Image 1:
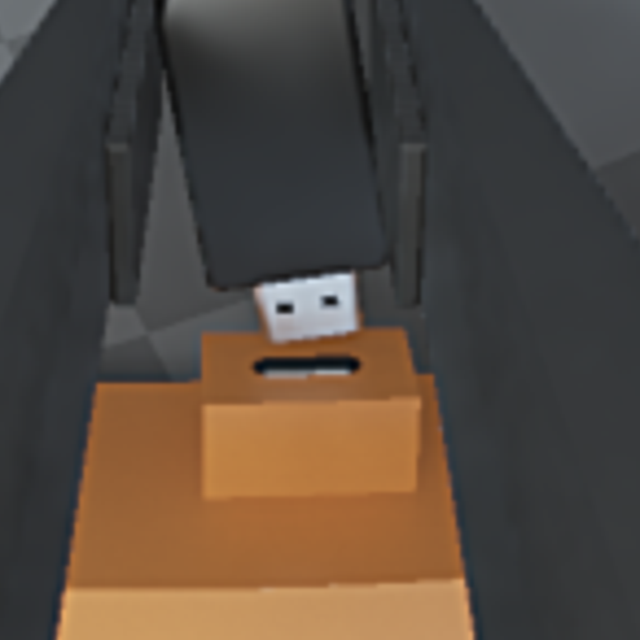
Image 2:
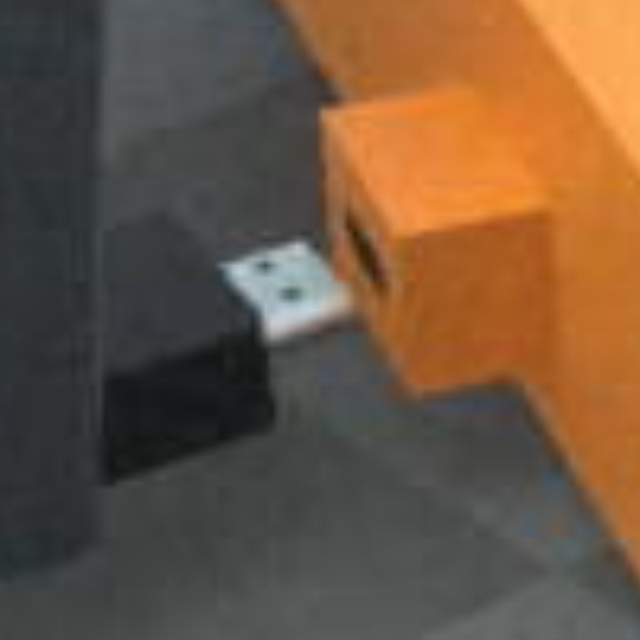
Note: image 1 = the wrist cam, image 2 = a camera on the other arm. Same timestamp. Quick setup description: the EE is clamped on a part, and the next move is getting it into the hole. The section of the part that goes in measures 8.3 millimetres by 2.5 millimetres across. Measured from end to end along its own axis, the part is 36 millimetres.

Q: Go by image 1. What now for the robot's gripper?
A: Tilt the part's rear end 9° to the right, pivoting on its tip. Twist it 2° anticlockwise, as seen from its rear end. Shift the part 1.9 mm toward the viewer. Then slide it straight in.
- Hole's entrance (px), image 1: (307, 365)
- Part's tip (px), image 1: (313, 332)
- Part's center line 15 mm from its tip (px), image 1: (283, 169)
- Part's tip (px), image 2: (330, 281)
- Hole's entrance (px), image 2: (365, 252)
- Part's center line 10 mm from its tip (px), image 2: (175, 331)
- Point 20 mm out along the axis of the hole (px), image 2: (32, 319)
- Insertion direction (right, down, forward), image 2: [0.91, -0.20, 0.38]
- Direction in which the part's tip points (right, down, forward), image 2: [0.83, -0.30, 0.48]
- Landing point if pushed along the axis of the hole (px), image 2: (364, 274)
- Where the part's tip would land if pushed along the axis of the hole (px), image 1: (313, 353)

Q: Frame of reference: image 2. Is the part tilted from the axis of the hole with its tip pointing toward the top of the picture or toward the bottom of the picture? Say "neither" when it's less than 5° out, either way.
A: Up

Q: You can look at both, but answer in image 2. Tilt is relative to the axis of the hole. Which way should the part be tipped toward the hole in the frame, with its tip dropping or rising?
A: dropping

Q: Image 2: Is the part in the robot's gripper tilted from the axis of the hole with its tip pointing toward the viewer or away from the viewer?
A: Away

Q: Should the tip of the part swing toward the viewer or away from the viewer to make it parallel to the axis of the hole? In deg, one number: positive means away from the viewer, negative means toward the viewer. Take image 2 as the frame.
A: -7
